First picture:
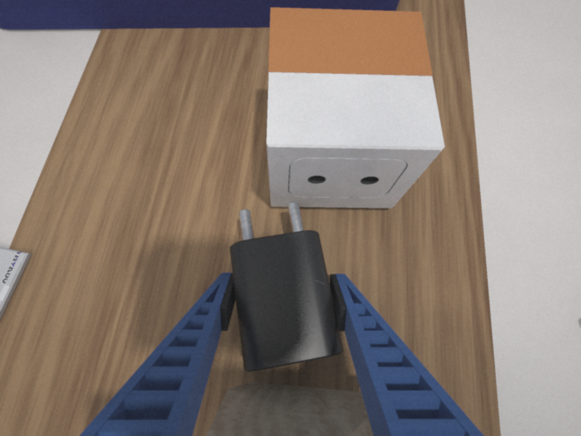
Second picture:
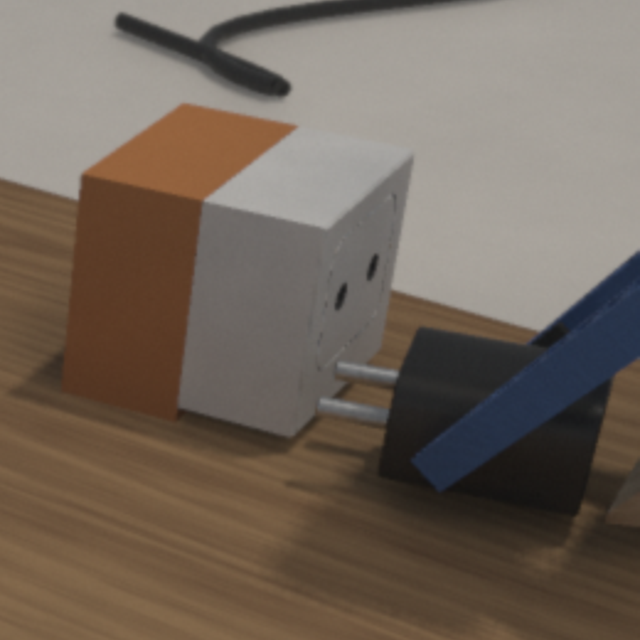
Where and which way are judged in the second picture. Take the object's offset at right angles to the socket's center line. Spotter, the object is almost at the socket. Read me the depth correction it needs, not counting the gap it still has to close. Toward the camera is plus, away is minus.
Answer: -19 mm
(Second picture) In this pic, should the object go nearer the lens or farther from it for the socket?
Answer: Farther
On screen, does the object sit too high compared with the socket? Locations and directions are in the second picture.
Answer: No
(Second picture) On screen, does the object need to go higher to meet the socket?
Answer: Yes
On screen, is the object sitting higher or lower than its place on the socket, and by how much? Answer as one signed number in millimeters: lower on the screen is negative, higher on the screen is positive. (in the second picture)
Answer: -23 mm
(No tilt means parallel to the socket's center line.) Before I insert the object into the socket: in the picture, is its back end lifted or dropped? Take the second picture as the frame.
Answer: Lifted
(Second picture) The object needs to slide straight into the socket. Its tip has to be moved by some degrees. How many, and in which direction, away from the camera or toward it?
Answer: 10 degrees, away from the camera.
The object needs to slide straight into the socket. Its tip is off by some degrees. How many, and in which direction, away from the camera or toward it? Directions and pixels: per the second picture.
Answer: 10 degrees, toward the camera.
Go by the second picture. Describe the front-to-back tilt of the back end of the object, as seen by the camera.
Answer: Leaning away from the camera
